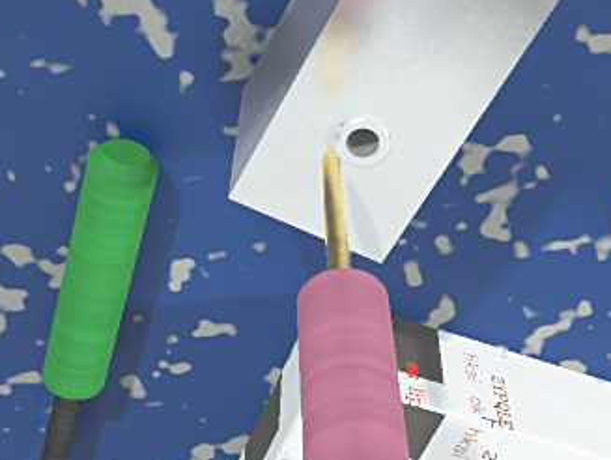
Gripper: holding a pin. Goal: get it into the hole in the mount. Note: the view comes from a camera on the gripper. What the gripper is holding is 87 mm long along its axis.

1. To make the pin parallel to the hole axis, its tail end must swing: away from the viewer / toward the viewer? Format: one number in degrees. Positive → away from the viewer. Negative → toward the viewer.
-4
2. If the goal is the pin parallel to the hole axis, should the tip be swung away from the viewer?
Yes
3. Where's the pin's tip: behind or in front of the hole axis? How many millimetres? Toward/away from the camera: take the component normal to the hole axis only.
In front, 3 mm
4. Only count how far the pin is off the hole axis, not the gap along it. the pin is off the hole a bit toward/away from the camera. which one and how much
toward, 3 mm
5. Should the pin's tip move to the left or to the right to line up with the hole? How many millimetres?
Right, 5 mm
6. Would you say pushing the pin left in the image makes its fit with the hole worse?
Yes
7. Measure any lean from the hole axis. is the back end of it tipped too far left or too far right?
right
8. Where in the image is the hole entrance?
x=362, y=143
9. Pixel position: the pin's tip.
x=328, y=146
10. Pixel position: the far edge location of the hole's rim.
x=363, y=157
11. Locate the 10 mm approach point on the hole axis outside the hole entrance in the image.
x=364, y=178
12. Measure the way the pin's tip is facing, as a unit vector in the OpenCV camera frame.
[-0.07, -0.62, 0.78]
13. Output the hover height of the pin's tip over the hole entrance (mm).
6 mm
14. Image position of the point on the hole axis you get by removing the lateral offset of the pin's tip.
x=363, y=164
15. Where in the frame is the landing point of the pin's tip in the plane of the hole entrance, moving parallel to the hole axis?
x=328, y=125
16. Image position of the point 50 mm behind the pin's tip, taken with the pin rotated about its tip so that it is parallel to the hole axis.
x=328, y=381
